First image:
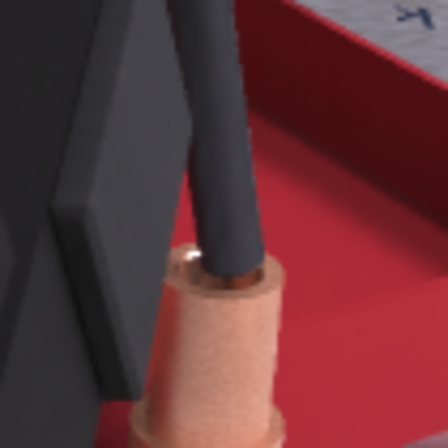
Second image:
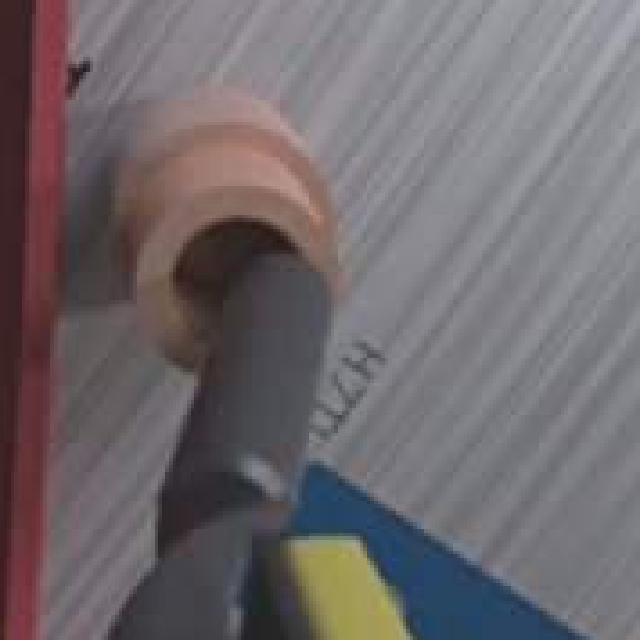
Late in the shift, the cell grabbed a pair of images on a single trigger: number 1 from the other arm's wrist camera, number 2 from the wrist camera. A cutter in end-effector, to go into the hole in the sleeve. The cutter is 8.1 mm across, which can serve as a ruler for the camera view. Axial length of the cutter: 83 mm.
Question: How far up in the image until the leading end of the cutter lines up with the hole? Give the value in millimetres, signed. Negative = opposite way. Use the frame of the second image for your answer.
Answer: 1
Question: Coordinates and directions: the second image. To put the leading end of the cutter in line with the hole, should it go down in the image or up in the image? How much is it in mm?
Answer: up, 1 mm
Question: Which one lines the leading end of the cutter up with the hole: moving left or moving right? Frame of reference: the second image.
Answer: left
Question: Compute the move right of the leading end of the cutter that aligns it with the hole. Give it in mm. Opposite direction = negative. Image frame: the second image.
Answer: -3
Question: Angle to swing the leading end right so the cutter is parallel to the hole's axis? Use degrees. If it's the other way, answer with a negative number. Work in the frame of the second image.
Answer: -9.4
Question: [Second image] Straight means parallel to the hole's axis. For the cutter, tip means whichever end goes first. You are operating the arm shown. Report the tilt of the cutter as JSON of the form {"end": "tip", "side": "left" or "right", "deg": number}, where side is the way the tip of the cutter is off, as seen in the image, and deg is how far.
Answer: {"end": "tip", "side": "right", "deg": 9.4}
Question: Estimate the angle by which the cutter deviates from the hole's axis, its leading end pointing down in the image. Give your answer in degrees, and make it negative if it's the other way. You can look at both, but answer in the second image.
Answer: -7.6
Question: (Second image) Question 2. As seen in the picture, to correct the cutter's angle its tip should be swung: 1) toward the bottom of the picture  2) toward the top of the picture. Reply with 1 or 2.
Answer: 1
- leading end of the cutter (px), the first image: [233, 267]
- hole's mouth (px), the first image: [220, 269]
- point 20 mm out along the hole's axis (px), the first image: [233, 123]
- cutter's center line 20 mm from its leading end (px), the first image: [212, 116]
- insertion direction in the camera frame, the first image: [-0.11, 0.92, 0.38]
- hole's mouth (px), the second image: [238, 286]
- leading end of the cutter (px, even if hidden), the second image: [281, 300]
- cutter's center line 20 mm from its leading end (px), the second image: [254, 403]
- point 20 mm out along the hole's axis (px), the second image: [256, 351]
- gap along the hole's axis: 2 mm
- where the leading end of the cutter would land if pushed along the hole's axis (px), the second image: [279, 294]
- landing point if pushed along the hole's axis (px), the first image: [232, 281]
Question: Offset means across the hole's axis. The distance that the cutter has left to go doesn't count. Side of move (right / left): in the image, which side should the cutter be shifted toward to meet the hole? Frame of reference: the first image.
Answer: Left
